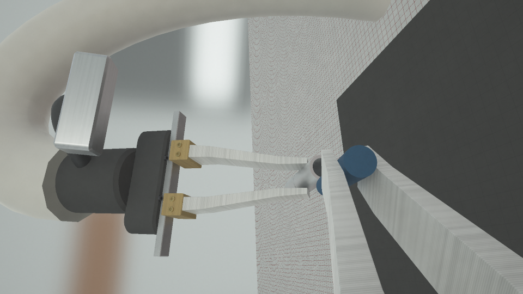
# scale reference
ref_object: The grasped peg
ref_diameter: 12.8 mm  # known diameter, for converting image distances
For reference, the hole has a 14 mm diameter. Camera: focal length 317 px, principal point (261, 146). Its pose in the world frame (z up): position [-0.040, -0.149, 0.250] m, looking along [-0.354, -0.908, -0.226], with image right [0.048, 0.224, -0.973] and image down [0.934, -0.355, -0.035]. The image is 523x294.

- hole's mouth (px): (322, 167)
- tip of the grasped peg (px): (326, 185)
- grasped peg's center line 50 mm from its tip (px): (345, 172)
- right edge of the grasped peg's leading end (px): (337, 186)
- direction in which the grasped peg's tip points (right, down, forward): [0.03, 0.25, 0.97]
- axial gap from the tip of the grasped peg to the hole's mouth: 18 mm
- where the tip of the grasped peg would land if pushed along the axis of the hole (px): (315, 192)
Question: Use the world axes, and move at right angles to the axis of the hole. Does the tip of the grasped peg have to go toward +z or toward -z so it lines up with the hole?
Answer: -z
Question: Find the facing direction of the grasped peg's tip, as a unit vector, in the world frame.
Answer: [-0.11, -0.96, -0.25]
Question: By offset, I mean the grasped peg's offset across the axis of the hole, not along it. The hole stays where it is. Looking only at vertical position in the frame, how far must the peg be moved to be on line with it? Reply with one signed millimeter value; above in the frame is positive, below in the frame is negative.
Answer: +18 mm
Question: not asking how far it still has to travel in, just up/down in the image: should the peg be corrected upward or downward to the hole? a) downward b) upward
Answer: b
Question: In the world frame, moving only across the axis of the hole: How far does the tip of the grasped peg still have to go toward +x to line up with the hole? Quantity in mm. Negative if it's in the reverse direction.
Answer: -17
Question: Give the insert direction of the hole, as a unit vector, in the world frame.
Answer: [0.00, -1.00, -0.02]
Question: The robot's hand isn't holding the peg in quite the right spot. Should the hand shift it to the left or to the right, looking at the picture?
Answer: It should shift it to the right.
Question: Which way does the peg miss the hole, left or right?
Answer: left
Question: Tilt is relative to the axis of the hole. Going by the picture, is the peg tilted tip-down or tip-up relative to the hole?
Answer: tip-up
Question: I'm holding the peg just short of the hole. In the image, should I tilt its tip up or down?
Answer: Down
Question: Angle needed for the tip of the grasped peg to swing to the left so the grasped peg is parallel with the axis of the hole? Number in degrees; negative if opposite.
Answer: 13.4
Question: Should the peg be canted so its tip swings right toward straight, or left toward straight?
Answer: Left
